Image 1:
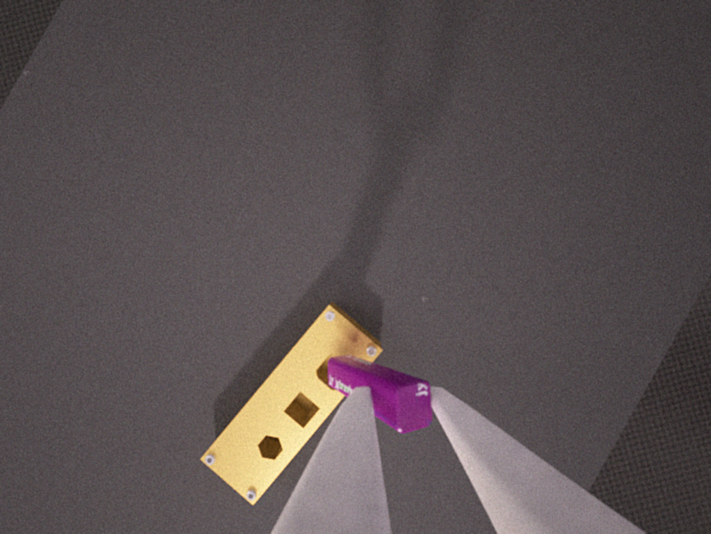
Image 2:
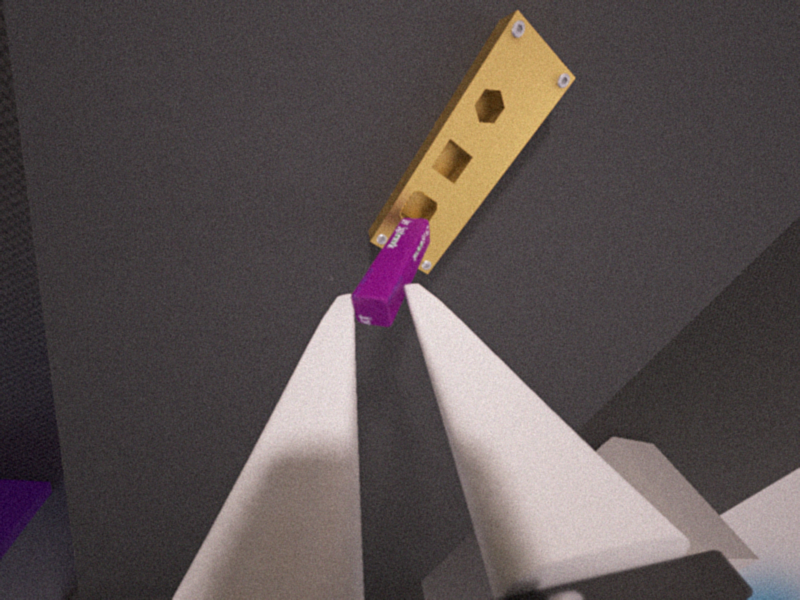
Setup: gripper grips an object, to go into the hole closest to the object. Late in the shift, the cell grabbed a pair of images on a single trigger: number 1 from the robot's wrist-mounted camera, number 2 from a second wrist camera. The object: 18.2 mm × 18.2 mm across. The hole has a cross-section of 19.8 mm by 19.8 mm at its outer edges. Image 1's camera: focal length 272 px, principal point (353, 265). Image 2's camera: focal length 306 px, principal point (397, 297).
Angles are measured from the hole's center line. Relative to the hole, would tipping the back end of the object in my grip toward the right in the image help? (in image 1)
No
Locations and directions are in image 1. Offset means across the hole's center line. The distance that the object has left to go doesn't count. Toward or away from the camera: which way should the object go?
Away from the camera
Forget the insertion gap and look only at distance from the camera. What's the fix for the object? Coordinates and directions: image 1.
Move it away from the camera.
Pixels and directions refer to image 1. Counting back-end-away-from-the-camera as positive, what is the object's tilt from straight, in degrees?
-14 degrees
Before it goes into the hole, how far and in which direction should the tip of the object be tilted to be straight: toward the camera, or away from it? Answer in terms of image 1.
14° toward the camera
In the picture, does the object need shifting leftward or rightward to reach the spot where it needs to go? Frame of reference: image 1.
It needs shifting leftward.
